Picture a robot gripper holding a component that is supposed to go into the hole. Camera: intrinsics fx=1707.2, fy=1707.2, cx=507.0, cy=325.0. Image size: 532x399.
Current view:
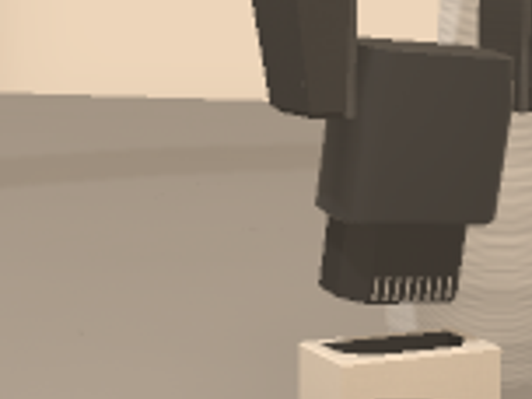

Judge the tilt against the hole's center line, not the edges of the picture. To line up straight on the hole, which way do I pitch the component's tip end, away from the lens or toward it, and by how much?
Toward the lens, 4°
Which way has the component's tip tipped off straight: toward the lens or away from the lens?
Away from the lens, by 4°.
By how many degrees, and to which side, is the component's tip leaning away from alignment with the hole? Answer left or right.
7 degrees, left
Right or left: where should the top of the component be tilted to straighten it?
left
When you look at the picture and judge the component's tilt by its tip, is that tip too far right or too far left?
The tip is too far left.
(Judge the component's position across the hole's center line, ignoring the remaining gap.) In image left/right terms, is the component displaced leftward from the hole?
Yes
